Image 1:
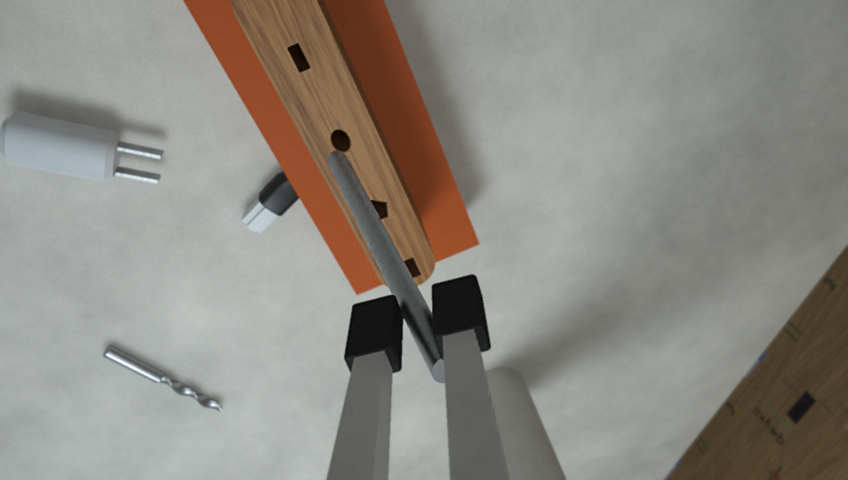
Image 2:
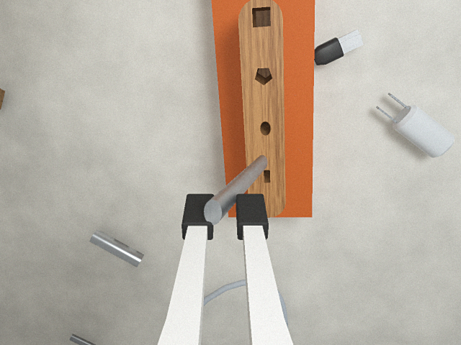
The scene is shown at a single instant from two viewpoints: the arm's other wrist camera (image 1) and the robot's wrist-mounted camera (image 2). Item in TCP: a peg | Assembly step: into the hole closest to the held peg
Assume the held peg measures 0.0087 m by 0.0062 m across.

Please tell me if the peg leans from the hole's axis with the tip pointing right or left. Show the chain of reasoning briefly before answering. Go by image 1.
Tip at (338, 162)
50 mm back along its center line: (390, 263)
If it were straight, that would be at (351, 253)
The difference has a component of 37.9 px right
At about 4.14 px/mm, that's 37.9 / 4.14 = 9.2 mm
Its tail end leans asin(9.2 / 50) = 11° that way, so its tip points left
Answer: left

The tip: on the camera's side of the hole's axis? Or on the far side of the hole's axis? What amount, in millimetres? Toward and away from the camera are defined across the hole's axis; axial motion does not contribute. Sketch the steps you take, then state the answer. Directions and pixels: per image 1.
Image 1: tip at (338, 162), hole at (340, 141)
Image 2: tip at (262, 162), hole at (265, 128)
Let g be the gap along the axis, d the offset away from image 1's camera, and s the offset to the right in image 1
s ≈ -1.9 mm
In image 1 it looks 6.2 mm out along the axis: 0.4 g + 0.91 d + 0.01 s = 6.2
In image 2 it looks 18.8 mm out along the axis: 0.26 g - 0.96 d - 0.14 s = 18.8
Solving: g = 36.8 mm, d = -9.3 mm
Answer: 9.3 mm to the camera's side

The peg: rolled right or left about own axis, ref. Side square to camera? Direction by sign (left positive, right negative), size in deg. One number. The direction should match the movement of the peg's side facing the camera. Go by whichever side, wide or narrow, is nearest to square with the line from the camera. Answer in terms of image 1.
-4

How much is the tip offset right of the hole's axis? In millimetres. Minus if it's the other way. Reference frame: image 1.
-1.9

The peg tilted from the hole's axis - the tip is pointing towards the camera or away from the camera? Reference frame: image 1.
towards
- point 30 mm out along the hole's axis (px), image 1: (346, 178)
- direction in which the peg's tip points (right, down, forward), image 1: [-0.36, -0.59, 0.72]
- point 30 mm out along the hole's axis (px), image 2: (263, 142)
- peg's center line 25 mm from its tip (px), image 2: (252, 172)
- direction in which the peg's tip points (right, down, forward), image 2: [0.28, -0.20, 0.94]
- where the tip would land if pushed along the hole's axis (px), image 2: (264, 143)
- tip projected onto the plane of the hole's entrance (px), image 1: (331, 117)
